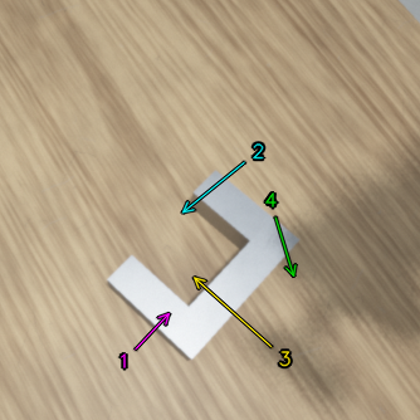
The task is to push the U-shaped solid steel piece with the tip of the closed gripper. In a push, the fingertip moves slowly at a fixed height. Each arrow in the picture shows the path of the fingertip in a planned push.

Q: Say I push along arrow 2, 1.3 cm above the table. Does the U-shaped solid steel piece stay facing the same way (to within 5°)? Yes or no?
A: No
